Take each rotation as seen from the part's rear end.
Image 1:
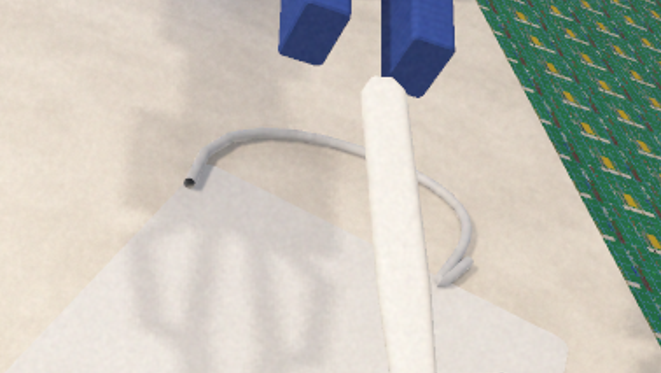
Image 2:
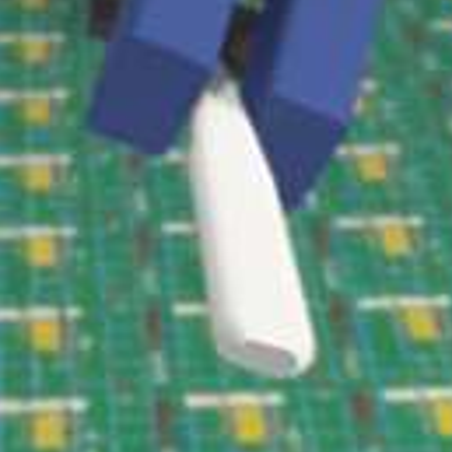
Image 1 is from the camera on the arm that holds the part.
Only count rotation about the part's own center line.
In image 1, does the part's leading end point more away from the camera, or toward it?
Away
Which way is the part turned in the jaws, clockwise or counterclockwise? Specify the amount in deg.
Clockwise, 6°
